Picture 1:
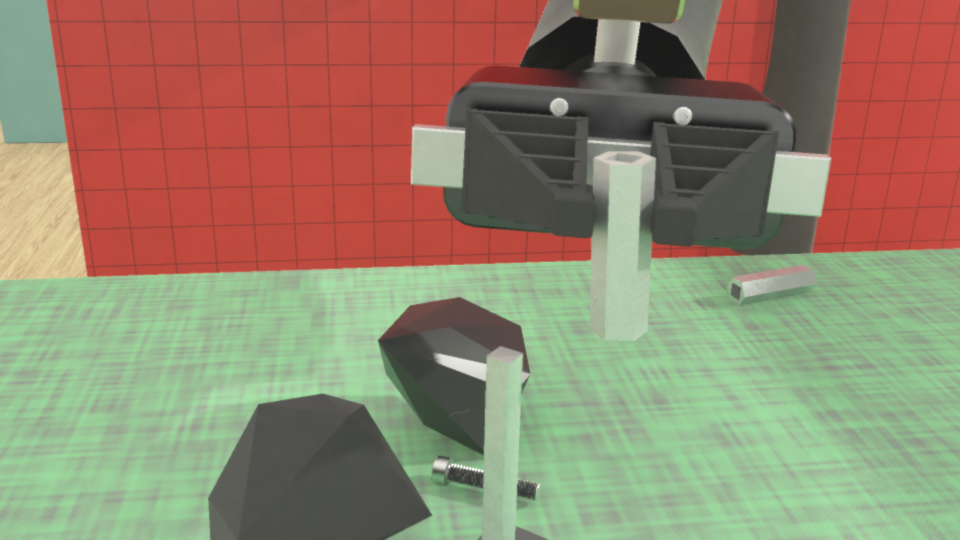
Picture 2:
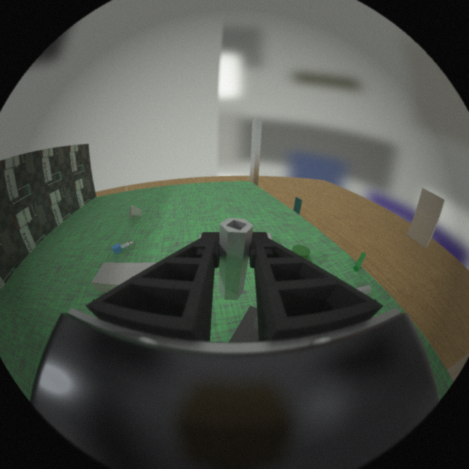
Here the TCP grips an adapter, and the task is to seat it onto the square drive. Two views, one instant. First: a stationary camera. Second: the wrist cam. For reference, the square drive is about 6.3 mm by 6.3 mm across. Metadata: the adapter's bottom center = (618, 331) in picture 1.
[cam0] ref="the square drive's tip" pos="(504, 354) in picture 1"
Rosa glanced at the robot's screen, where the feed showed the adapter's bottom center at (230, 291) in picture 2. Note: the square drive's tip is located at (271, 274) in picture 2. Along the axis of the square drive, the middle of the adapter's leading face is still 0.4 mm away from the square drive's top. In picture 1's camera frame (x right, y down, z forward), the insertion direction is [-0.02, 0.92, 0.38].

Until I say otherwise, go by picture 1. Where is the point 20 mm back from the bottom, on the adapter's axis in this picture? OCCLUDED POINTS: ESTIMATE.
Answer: (621, 254)

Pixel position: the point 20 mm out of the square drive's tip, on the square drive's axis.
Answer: (507, 275)

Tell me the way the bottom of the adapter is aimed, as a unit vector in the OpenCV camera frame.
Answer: [0.02, 0.93, 0.36]

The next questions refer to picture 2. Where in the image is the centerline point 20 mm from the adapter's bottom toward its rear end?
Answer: (233, 266)

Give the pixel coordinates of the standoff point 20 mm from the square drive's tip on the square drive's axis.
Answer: (276, 249)

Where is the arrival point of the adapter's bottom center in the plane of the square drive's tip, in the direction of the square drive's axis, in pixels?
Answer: (230, 292)

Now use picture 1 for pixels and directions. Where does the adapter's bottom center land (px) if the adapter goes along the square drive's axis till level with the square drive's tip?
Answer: (618, 332)

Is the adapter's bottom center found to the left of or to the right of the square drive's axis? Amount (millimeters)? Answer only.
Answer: 26.4 mm right

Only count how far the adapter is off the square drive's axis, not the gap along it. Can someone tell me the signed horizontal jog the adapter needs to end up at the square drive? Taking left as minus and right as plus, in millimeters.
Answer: -26.4 mm

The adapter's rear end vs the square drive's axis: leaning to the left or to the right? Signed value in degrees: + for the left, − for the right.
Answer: 2

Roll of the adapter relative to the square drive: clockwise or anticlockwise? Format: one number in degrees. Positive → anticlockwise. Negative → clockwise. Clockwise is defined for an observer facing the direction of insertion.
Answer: -3

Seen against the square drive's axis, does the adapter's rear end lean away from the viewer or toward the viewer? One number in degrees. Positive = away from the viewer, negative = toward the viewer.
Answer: 1

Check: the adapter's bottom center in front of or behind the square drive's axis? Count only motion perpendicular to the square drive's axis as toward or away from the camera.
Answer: behind

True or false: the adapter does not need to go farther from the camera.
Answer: True
